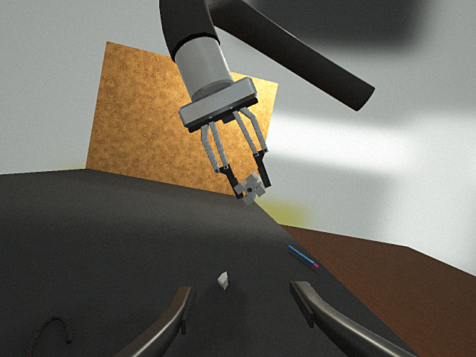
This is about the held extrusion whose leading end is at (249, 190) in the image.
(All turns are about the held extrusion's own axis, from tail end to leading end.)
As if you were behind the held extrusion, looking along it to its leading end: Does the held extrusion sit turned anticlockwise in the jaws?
No
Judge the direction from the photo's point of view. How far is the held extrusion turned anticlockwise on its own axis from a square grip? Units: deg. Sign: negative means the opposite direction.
+16
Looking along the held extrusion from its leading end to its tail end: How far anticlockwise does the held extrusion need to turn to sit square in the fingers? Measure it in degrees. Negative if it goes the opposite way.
-16
